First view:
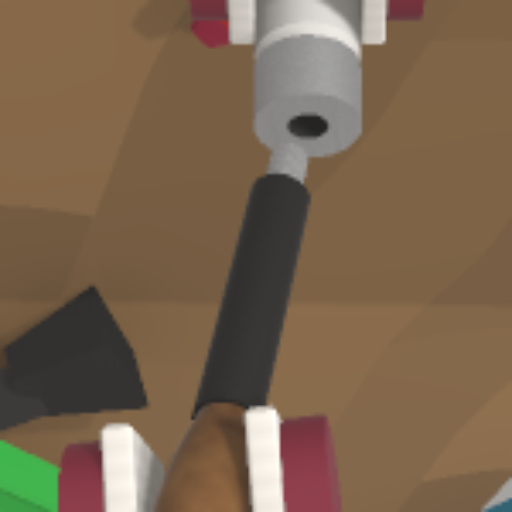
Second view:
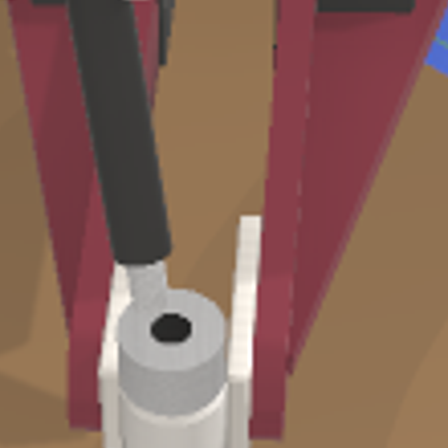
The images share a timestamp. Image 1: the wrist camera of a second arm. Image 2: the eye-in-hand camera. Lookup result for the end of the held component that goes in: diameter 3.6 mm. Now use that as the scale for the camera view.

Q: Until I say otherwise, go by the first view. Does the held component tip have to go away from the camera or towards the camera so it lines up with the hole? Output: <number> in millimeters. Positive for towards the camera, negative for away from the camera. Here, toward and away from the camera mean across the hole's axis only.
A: +0.2

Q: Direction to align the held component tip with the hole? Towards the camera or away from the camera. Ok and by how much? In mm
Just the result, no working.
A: Towards, 0.2 mm

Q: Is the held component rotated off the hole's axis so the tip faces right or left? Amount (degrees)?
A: Right, 9°

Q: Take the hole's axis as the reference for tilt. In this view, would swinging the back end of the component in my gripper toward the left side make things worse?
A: Yes

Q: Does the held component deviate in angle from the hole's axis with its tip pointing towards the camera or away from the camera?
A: Away

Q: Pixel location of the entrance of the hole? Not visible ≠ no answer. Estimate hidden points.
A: [308, 126]

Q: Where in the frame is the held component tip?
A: [289, 157]

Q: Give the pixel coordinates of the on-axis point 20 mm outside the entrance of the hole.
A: [309, 307]

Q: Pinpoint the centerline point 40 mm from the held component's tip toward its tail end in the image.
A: [212, 479]

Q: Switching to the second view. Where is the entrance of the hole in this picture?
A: [171, 329]

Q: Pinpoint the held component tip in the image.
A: [151, 305]

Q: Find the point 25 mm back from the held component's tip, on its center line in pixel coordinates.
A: [109, 60]

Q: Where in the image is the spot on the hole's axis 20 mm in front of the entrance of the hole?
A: [166, 177]

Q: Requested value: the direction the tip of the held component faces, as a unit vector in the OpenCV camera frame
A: [0.18, 0.82, 0.54]

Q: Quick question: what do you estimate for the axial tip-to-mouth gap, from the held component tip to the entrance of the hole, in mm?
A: 3.5 mm

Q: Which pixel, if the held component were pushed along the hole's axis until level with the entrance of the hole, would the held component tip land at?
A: [152, 329]

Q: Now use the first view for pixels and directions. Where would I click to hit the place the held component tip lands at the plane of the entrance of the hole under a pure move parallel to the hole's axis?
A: [289, 127]

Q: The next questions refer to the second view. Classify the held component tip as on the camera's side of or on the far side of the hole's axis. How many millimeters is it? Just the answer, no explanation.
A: 0.0 mm

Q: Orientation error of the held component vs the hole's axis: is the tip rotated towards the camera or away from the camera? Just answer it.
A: Towards

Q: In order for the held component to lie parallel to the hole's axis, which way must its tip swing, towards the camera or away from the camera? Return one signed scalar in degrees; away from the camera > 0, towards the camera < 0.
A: +17
